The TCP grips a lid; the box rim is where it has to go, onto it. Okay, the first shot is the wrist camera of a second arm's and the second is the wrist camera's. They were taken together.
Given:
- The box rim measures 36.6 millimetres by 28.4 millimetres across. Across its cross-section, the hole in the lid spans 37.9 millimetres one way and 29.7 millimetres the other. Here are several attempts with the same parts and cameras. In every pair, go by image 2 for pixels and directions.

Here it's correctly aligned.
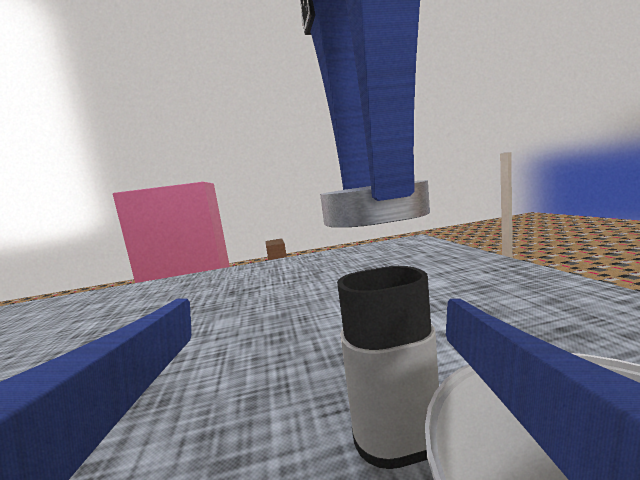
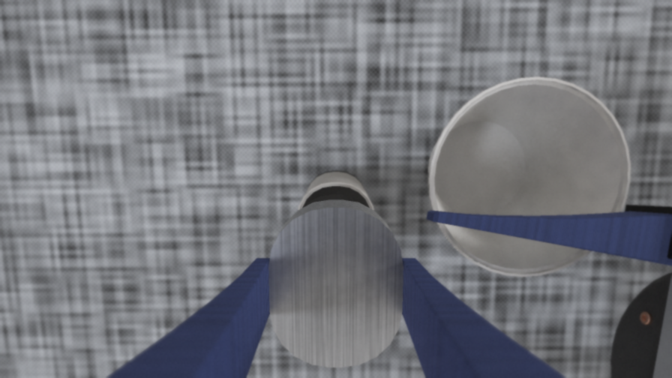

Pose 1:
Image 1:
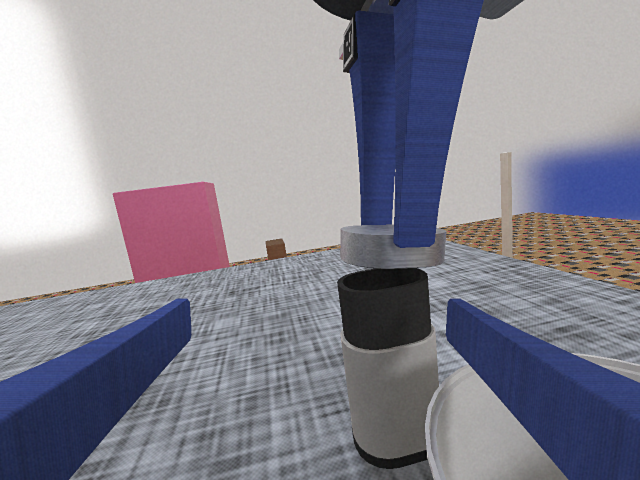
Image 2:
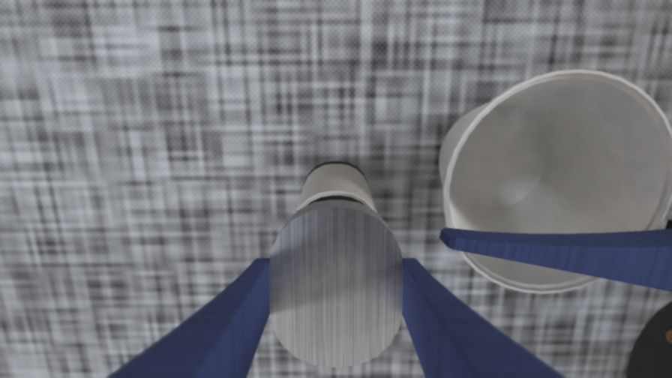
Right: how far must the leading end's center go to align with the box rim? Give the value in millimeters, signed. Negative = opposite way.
0.0

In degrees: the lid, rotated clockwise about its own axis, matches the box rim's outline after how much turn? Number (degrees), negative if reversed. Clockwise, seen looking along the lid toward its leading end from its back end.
0

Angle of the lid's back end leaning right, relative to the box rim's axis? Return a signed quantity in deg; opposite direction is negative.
0

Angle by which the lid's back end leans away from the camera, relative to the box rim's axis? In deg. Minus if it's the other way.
-8

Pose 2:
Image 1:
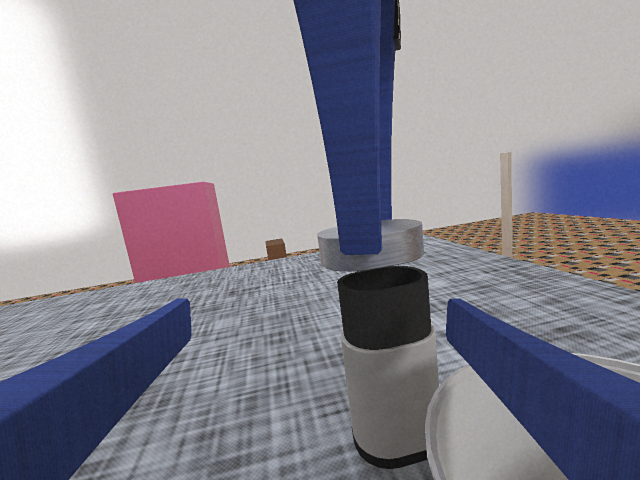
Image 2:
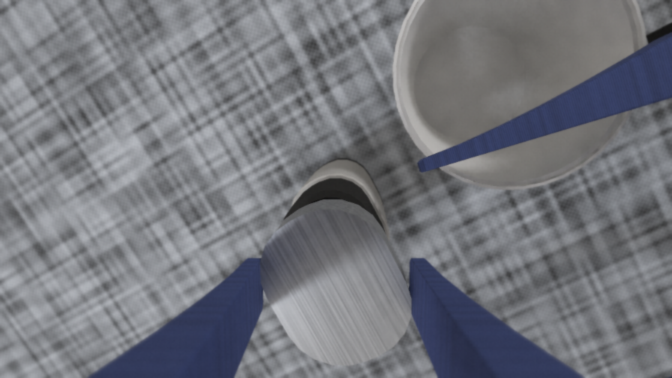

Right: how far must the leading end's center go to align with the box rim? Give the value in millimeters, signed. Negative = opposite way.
-1.9

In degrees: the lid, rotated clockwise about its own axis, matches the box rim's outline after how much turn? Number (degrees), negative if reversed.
-1

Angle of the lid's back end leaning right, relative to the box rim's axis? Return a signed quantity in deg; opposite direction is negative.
0

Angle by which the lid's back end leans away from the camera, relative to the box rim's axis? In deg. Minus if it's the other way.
0
